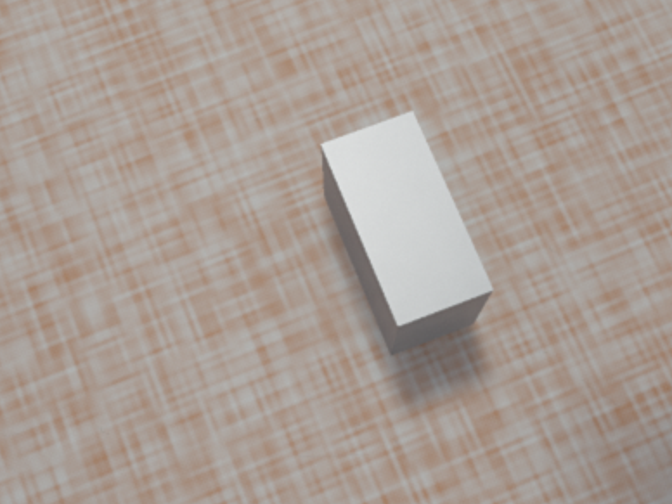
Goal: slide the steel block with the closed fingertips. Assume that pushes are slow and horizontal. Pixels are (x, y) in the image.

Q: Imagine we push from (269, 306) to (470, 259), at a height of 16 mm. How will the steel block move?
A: It slides, and turns counterclockwise by about 55° (seen from above).
